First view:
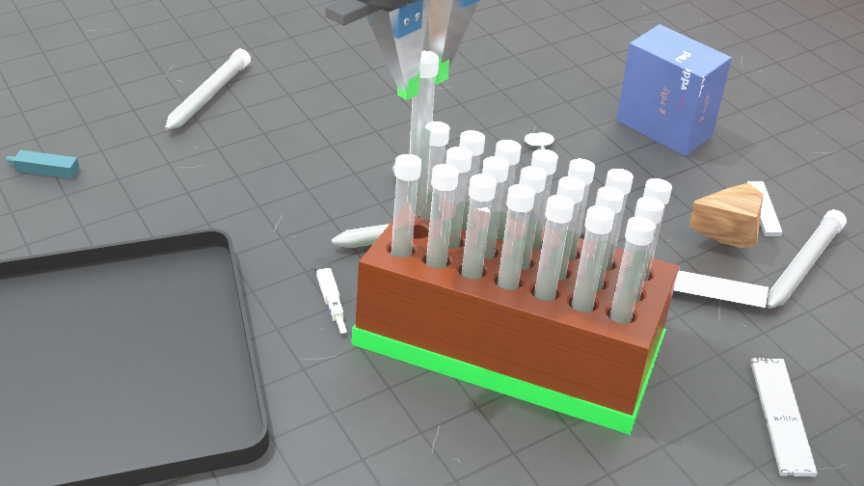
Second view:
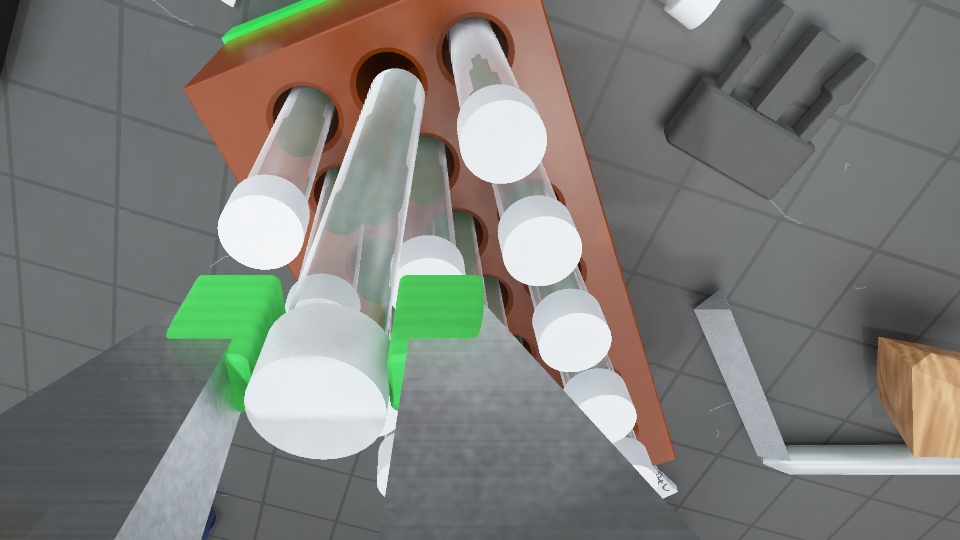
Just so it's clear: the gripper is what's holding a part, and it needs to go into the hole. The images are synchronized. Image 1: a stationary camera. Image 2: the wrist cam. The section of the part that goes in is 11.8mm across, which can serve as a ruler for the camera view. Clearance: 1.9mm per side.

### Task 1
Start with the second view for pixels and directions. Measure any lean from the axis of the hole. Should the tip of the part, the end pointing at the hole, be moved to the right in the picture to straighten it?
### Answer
No
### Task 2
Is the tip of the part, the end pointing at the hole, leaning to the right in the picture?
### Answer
Yes
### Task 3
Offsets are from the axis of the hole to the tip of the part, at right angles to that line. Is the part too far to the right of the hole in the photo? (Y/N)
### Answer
Y
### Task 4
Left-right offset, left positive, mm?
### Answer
-2.7 mm
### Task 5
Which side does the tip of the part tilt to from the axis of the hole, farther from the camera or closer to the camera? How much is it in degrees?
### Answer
Closer, 2°
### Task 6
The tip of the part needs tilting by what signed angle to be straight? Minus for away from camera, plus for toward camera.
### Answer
-2°
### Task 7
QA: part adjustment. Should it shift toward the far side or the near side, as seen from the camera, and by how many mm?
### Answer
Far side, 3.9 mm
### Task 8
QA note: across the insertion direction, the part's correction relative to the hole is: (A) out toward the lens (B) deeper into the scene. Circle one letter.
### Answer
B
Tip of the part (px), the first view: (416, 215)
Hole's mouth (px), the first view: (416, 229)
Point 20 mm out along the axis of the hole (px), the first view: (418, 201)
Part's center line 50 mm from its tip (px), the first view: (420, 144)
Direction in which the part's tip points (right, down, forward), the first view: [-0.06, 0.78, 0.62]
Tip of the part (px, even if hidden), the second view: (401, 80)
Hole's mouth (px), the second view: (389, 87)
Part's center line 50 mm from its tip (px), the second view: (376, 174)
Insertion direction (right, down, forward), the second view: [-0.07, -0.52, 0.85]
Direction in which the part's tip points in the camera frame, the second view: [0.00, -0.55, 0.84]
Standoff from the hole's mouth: 7.2 mm
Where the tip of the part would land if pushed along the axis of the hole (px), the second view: (401, 71)
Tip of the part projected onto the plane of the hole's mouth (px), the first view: (415, 225)
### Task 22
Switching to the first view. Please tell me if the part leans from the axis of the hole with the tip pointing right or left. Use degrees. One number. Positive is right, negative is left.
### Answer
1
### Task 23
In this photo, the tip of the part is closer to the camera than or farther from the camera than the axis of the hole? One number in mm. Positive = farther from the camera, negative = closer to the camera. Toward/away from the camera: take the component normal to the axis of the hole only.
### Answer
4.6
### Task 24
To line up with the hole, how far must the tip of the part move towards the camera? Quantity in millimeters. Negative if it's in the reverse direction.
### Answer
4.6
